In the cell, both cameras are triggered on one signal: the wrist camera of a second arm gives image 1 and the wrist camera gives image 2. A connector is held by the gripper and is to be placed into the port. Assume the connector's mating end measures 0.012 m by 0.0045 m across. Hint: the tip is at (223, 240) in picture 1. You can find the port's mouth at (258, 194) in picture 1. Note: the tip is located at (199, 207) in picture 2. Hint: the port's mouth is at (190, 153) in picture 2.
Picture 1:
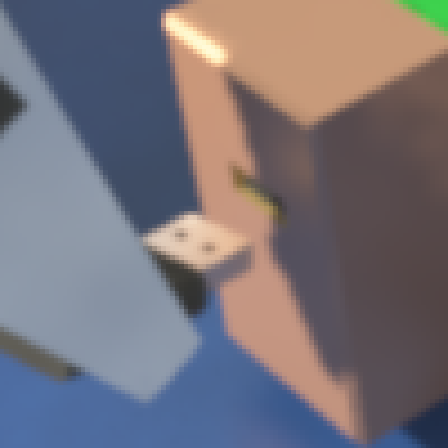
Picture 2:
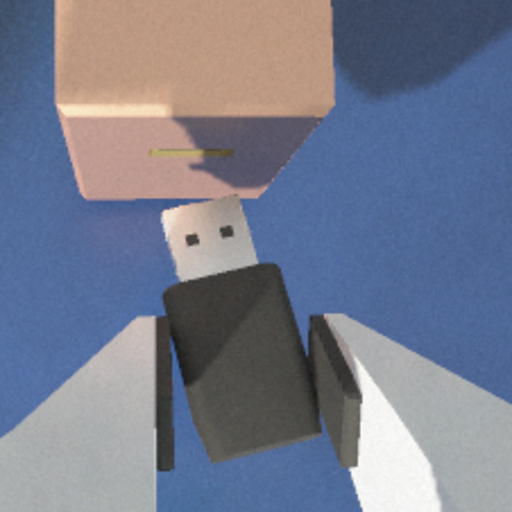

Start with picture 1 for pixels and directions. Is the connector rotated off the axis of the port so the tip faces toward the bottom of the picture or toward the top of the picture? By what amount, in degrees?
down, 2°
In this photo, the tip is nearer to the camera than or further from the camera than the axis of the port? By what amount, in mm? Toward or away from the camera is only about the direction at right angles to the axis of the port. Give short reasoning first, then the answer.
Picture 1: tip at (223, 240), port at (258, 194)
Picture 2: tip at (199, 207), port at (190, 153)
Let g be the gap along the axis, d the offset away from picture 1's camera, and s the offset downward in picture 1
s ≈ 3.2 mm
In picture 1 it looks 7.5 mm out along the axis: 0.92 g + 0.39 d = 7.5
In picture 2 it looks 1.2 mm across the axis (right is positive): -0.78 d + 0.62 s = 1.2
Solving: g = 7.7 mm, d = 1.0 mm
Final answer: further, 1.0 mm
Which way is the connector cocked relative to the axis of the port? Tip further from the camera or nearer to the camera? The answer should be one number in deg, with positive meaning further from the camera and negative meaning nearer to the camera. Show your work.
If it were straight, the connector would be seen about 69° from end-on
It's seen about 50° from end-on
Its back end leans 69 - 50 = 19° nearer to the camera, so its tip points further from the camera
Final answer: 19
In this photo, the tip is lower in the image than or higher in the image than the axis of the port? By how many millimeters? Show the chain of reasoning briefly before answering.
Tip at (223, 240), port at (258, 194)
Gap along the axis ≈ 7.7 mm
Pushed straight in, it lands at (267, 215)
Its miss has a component of 22.9 px toward the bottom of the picture
Scale that way ≈ 7.06 px/mm
Offset = 22.9 / 7.06 = 3.2 mm
Final answer: lower, 3.2 mm
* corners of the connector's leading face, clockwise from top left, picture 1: (191, 212), (254, 241), (254, 269), (191, 240)
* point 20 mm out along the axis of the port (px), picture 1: (141, 260)
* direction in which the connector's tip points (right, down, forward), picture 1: [0.60, -0.38, 0.70]
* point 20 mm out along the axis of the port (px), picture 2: (193, 285)
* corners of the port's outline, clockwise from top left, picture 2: (148, 149), (235, 149), (231, 157), (147, 157)
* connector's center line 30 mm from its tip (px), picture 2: (252, 396)
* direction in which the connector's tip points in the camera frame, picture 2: [-0.24, -0.91, 0.33]
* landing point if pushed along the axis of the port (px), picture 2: (198, 157)
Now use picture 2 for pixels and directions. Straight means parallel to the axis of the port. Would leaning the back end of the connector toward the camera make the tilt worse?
Yes
